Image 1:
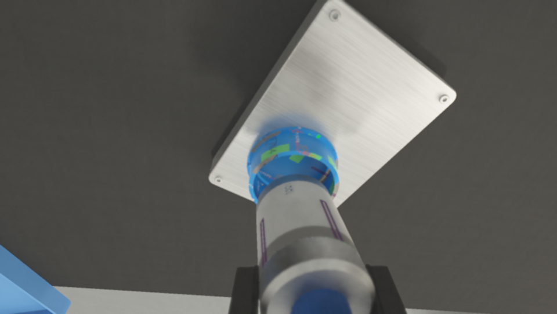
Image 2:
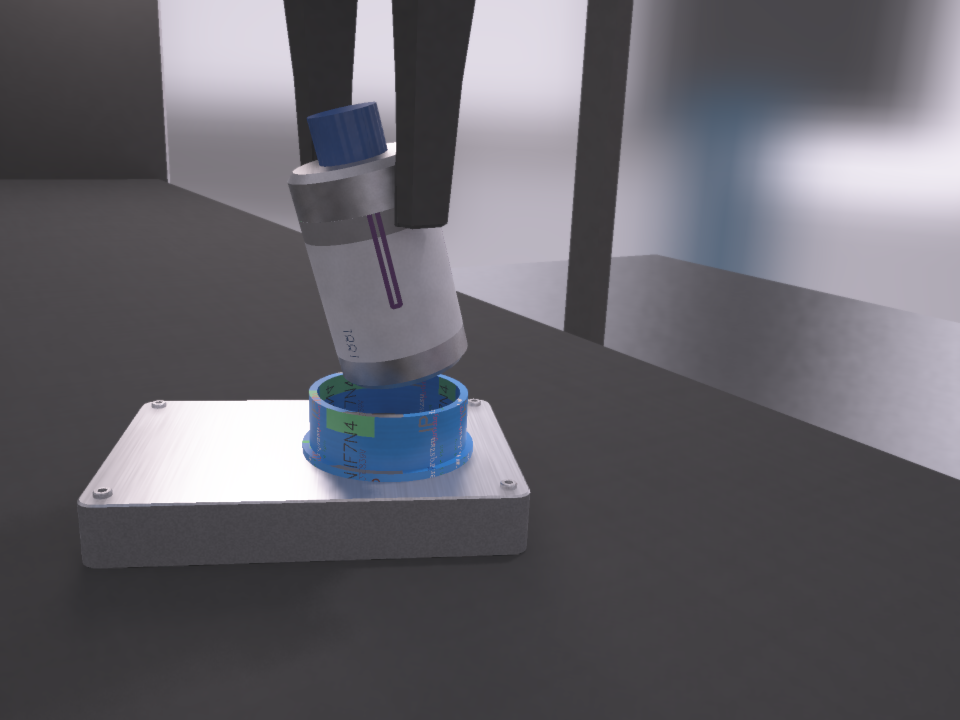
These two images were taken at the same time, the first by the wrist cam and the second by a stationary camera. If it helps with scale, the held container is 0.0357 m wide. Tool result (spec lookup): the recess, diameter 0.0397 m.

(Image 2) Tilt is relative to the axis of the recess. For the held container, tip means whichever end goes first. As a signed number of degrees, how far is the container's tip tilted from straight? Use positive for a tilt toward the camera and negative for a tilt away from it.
-5°

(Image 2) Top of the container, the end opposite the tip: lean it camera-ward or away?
Away

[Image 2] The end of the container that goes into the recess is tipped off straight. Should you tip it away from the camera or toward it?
toward

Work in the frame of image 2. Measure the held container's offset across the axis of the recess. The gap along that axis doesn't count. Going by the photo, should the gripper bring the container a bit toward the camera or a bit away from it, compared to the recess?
A bit toward the camera, 3.1 mm.

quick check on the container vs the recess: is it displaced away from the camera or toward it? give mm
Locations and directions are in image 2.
away from the camera, 3.1 mm

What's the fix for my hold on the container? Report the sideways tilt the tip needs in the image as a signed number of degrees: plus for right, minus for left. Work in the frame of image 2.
-15°

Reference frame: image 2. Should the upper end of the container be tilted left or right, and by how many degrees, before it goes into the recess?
Right, 15 degrees

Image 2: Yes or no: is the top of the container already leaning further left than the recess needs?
yes

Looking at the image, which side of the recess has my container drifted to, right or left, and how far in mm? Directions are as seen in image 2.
Right, 4.8 mm
